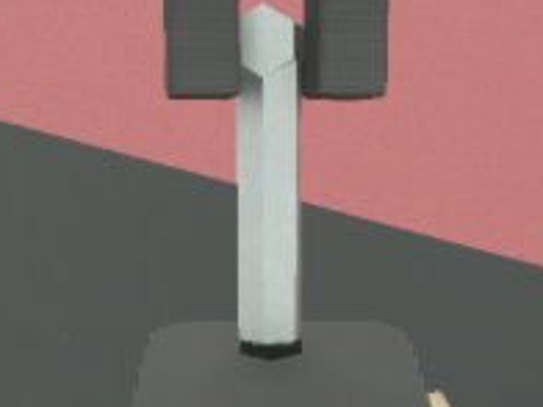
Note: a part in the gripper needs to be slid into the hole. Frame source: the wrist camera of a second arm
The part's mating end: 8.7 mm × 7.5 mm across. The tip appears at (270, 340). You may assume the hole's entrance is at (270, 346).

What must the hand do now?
Tilt the part's tail end 12 deg closer to the camera, pivoting on its tip. Turn it 10 deg counterclockwise, as seen from its tail end. Then push it straight in.
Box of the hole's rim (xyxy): [239, 333, 302, 360]
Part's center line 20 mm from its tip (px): (269, 189)
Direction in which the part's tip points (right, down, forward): [0.00, 0.98, 0.21]

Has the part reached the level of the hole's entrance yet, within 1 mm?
Yes
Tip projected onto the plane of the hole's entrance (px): (270, 346)
